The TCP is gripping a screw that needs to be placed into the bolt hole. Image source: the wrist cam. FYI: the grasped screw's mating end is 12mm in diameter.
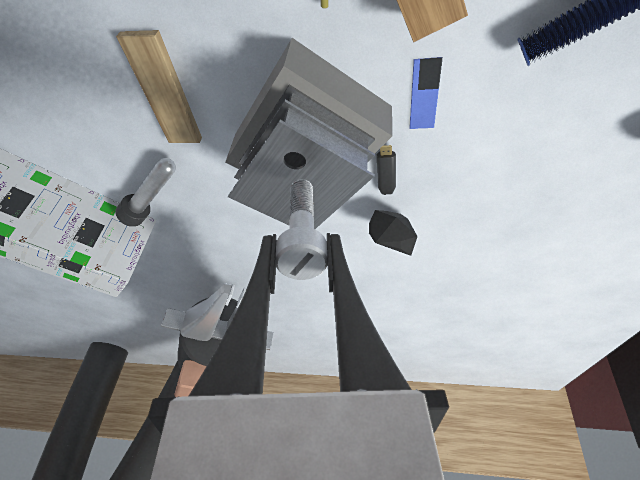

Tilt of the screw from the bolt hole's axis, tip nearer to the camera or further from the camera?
further
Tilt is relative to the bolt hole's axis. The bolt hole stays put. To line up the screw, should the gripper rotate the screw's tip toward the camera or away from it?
Rotate the tip 11.2° toward the camera.
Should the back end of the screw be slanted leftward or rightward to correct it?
It should be slanted leftward.
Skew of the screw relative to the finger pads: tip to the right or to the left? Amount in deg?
0.0°
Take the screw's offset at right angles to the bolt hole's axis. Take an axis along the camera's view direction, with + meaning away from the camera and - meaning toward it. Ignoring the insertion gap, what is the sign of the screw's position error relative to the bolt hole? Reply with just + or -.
+
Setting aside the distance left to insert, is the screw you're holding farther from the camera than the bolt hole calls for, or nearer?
Farther
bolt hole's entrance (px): (294, 160)
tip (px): (301, 187)
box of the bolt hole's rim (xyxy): [283, 151, 306, 169]
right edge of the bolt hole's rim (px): (306, 163)
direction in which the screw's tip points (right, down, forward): [-0.03, -0.69, 0.72]
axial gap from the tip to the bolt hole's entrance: 12.3 mm
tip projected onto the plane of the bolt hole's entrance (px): (304, 171)
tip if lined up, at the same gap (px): (291, 177)
